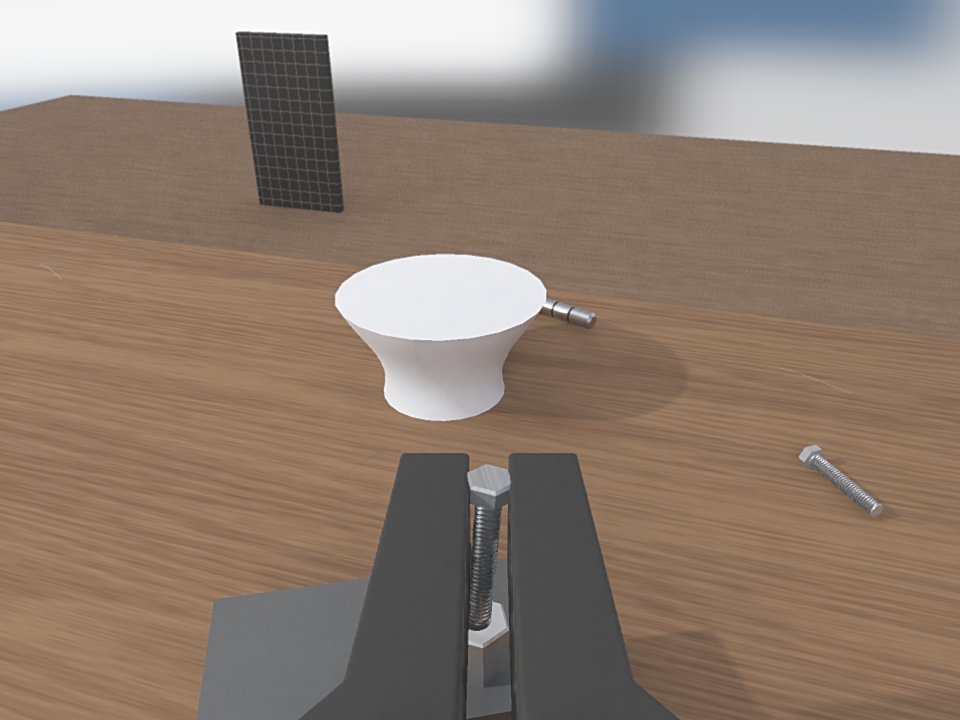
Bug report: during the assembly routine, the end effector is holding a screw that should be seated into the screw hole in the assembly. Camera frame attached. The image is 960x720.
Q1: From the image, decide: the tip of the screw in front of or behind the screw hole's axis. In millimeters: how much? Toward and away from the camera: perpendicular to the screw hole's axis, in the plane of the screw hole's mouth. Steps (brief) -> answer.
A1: Tip at (478, 616), screw hole at (476, 619)
Gap along the axis ≈ 5.1 mm
Pushed straight in, it lands at (478, 640)
Its miss has a component of 20.6 px toward the viewer
Scale that way ≈ 4.87 px/mm
Offset = 20.6 / 4.87 = 4.2 mm
=> in front, 4.2 mm
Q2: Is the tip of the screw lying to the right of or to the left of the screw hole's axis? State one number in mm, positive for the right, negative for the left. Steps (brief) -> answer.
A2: Tip at (478, 616), screw hole at (476, 619)
Gap along the axis ≈ 5.1 mm
Pushed straight in, it lands at (478, 640)
Its miss has a component of 2.0 px to the right
Scale that way ≈ 6.24 px/mm
Offset = 2.0 / 6.24 = 0.3 mm
=> 0.3
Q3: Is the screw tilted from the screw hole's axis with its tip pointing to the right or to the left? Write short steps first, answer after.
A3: Tip at (478, 616)
20 mm back along its center line: (487, 516)
If it were straight, that would be at (477, 515)
The difference has a component of 9.6 px to the right
At about 7.01 px/mm, that's 9.6 / 7.01 = 1.4 mm
Its top leans asin(1.4 / 20) = 4° that way, so its tip points to the left
=> left
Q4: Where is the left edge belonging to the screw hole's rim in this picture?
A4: (461, 619)
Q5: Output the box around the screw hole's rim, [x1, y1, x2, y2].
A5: [461, 608, 491, 630]
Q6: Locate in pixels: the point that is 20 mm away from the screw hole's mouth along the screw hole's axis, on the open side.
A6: (475, 523)
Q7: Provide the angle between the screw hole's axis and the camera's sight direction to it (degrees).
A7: 43 deg
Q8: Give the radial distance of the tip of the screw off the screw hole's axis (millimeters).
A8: 4.2 mm
